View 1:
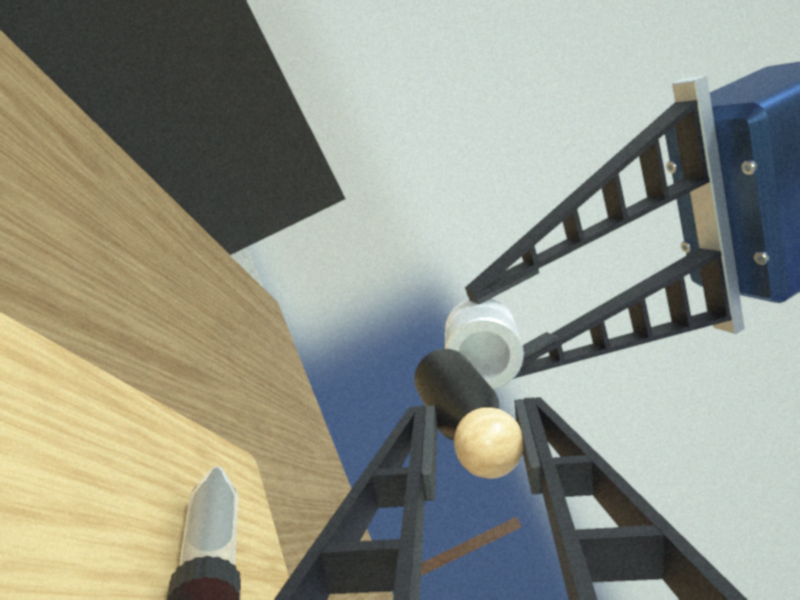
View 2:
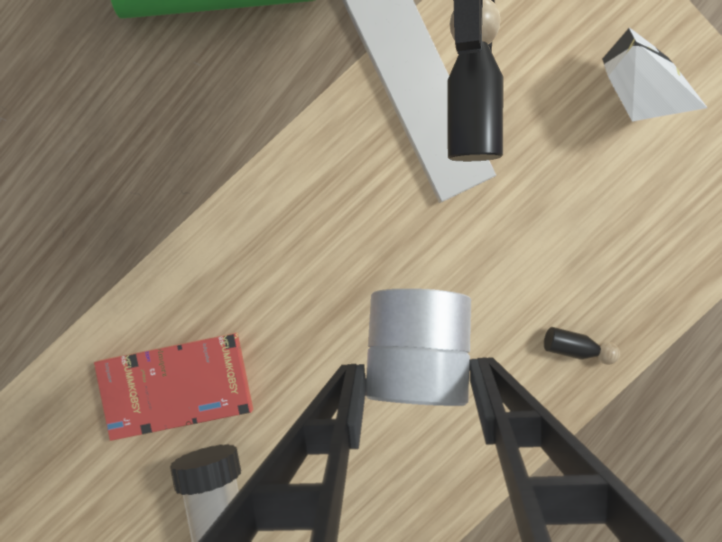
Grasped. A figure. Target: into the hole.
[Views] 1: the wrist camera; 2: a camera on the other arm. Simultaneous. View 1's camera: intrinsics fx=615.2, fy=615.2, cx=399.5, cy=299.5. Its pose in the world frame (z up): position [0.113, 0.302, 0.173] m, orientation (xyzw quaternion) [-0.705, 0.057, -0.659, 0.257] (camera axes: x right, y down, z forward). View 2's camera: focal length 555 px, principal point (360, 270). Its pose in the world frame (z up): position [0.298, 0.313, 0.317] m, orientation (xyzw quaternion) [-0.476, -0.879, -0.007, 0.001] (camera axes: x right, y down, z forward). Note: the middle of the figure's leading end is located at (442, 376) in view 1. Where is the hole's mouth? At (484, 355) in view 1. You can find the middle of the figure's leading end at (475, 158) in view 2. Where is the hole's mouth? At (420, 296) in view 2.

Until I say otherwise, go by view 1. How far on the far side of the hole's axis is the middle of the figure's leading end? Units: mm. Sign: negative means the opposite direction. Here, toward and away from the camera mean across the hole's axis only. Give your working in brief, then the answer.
View 1: leading end at (442, 376), hole at (484, 355)
View 2: leading end at (475, 158), hole at (420, 296)
Let g be the gap along the axis, d the offset away from view 1's camera, and s the offset to the right in view 1
s ≈ -11.1 mm
In view 1 it looks 3.4 mm out along the axis: 0.36 g + 0.93 d + 0.08 s = 3.4
In view 2 it looks 36.0 mm out along the axis: 0.99 g - 0.03 d + 0.14 s = 36.0
Solving: g = 37.6 mm, d = -10.0 mm
Answer: -10.0

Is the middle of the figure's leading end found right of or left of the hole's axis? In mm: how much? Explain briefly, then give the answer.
Leading end at (442, 376), hole at (484, 355)
Gap along the axis ≈ 37.6 mm
Pushed straight in, it lands at (443, 325)
Its miss has a component of 37.8 px left
Scale that way ≈ 3.4 px/mm
Offset = 37.8 / 3.4 = 11.1 mm
Answer: left, 11.1 mm

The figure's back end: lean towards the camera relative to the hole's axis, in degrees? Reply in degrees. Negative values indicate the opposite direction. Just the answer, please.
0

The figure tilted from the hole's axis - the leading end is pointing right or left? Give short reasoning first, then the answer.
Leading end at (442, 376)
30 mm back along its center line: (482, 433)
If it were straight, that would be at (441, 438)
The difference has a component of 40.8 px right
At about 5.31 px/mm, that's 40.8 / 5.31 = 7.7 mm
Its back end leans asin(7.7 / 30) = 15° that way, so its leading end points left
Answer: left
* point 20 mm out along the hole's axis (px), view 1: (488, 382)
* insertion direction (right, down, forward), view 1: [0.07, -0.28, 0.96]
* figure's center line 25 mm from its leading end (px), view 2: (474, 58)
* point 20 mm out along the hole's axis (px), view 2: (424, 213)
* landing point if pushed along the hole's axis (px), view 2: (471, 303)
